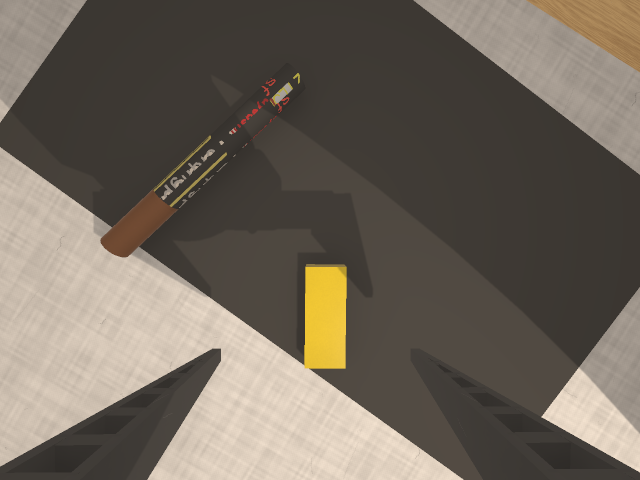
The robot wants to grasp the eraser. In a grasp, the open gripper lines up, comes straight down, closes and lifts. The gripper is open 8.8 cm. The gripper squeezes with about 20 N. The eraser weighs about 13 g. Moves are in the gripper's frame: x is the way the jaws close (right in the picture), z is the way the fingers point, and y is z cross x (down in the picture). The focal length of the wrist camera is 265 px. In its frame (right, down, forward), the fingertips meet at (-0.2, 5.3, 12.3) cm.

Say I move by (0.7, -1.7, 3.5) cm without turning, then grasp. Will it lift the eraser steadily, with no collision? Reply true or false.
true
